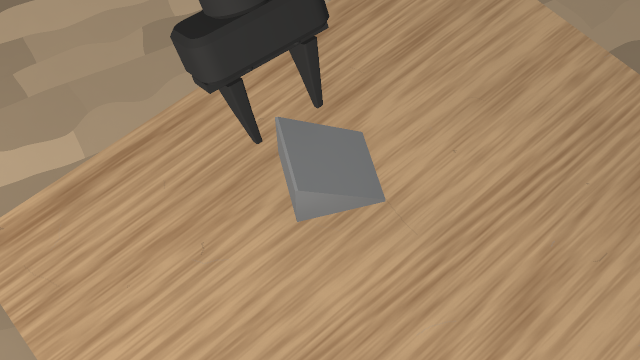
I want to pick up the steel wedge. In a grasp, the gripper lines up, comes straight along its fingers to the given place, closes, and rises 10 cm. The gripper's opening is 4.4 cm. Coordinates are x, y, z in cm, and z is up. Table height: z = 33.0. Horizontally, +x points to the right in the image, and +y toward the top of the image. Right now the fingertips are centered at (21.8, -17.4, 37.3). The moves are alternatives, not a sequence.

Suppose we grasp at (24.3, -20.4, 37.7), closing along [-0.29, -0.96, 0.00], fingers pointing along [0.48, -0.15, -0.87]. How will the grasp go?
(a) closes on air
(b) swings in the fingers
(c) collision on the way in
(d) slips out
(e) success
a

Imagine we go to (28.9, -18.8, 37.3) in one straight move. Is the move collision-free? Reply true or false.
false

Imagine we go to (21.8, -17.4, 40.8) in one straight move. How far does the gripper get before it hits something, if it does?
All the way

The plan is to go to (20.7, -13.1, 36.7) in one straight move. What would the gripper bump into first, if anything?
Nothing

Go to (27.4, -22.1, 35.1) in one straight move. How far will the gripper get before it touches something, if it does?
About 2.2 cm

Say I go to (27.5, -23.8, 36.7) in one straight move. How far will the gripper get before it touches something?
About 2.7 cm
